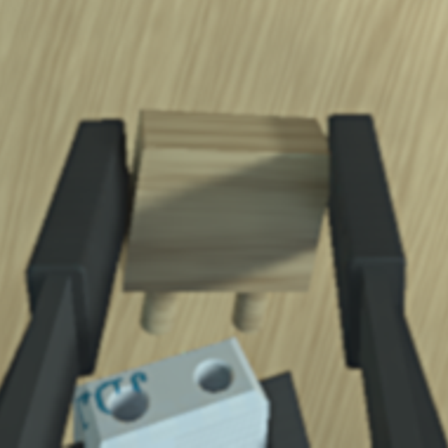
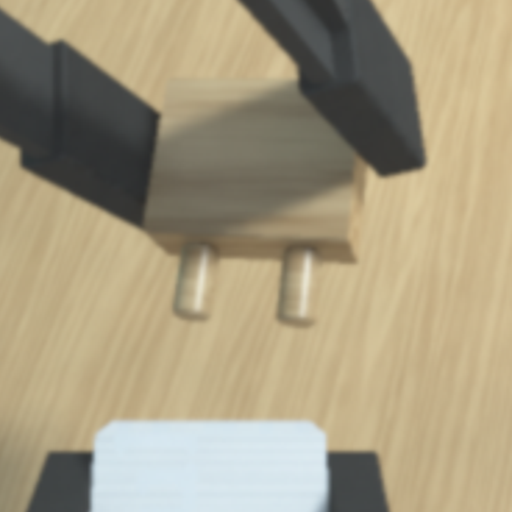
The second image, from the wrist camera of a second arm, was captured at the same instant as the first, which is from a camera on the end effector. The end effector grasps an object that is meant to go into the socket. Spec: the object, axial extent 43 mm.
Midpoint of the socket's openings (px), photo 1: (172, 389)
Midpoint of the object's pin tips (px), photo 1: (202, 323)
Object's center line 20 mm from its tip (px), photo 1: (218, 236)
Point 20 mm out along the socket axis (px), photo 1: (175, 309)
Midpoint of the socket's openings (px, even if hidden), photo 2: (213, 426)
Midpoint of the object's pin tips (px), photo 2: (242, 320)
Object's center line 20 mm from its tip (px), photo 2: (256, 209)
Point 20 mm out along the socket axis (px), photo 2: (215, 308)
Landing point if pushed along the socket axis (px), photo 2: (242, 424)
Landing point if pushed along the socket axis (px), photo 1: (199, 392)
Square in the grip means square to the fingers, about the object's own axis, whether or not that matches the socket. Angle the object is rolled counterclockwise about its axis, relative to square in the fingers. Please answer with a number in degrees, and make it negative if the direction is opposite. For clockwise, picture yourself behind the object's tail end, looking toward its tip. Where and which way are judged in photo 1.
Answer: 11
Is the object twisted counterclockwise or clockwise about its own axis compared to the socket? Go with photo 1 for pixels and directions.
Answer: Clockwise
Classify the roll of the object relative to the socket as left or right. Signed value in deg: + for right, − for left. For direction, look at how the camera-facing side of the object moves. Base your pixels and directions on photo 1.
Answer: -13
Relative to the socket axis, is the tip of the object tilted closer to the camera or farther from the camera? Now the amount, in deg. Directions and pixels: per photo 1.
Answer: 2° closer
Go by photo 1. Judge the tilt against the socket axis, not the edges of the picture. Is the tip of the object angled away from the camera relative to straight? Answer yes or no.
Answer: no
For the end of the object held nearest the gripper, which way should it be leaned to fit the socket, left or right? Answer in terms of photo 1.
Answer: left
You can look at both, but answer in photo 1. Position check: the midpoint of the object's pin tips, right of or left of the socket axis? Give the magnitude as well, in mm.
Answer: 5.4 mm right
